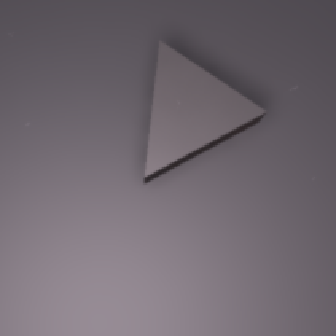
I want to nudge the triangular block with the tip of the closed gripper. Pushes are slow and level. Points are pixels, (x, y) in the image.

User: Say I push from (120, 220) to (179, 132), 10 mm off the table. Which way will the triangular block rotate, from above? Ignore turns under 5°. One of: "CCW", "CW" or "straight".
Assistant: straight
